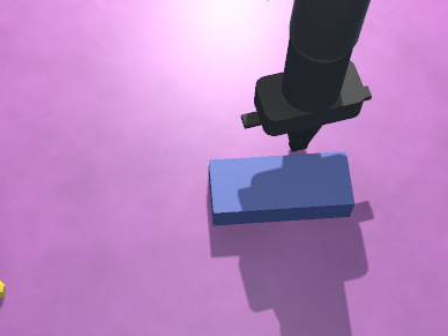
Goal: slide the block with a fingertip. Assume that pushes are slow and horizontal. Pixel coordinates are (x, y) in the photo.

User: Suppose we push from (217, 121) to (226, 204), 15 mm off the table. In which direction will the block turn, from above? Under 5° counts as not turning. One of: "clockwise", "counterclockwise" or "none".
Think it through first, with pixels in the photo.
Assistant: In the photo, it goes mostly down.
The center of mass is at (279, 188).
The push's line passes left of the center of mass.
Pushing down, left of the center of mass, turns it counterclockwise.
Answer: counterclockwise
